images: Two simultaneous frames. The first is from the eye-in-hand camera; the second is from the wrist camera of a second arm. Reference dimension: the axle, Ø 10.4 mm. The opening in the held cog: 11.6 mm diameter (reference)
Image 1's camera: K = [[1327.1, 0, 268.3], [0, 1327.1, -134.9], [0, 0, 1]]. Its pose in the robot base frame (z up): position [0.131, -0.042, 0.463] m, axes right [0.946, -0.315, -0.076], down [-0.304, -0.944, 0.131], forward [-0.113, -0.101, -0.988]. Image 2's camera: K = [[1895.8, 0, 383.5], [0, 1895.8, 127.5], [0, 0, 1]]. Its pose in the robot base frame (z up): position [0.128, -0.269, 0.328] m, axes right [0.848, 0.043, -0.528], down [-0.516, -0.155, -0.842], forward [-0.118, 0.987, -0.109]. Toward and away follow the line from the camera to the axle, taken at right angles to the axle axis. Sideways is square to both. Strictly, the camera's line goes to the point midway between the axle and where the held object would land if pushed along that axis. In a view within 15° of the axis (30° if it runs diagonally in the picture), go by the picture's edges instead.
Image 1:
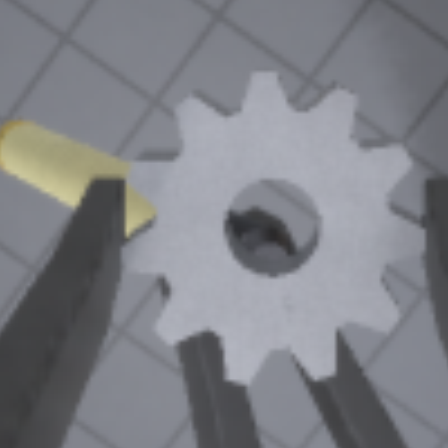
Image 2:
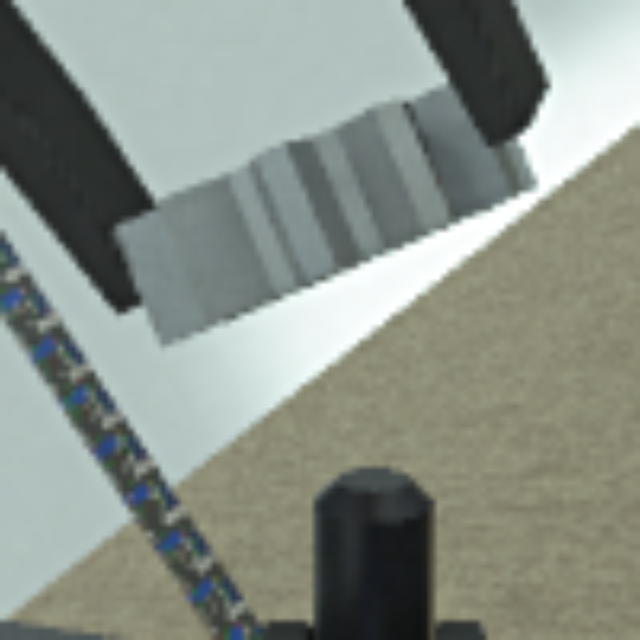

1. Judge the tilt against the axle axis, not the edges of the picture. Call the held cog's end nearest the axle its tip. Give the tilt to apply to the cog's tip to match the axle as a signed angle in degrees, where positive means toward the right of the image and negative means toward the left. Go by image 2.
-23°

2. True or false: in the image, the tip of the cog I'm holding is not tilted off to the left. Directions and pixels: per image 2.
True

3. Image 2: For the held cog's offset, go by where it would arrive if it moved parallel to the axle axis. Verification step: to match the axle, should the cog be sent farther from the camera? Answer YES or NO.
NO

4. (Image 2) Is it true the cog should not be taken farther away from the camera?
Yes

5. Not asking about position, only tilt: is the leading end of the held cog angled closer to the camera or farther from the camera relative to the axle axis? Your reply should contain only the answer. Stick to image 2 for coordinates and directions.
Closer

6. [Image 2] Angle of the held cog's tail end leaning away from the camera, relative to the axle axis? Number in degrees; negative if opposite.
13
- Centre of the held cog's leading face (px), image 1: (273, 212)
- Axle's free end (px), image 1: (268, 266)
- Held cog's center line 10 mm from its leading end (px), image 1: (272, 225)
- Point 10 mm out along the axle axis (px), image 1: (300, 282)
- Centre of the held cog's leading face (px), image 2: (351, 267)
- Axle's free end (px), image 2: (373, 479)
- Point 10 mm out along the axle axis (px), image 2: (373, 364)
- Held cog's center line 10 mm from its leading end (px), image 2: (308, 165)
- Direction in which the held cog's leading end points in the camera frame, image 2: [0.39, 0.92, -0.08]
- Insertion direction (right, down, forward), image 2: [0.00, 0.99, 0.14]
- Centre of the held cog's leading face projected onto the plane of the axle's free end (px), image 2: (351, 435)
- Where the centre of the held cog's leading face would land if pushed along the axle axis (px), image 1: (224, 193)
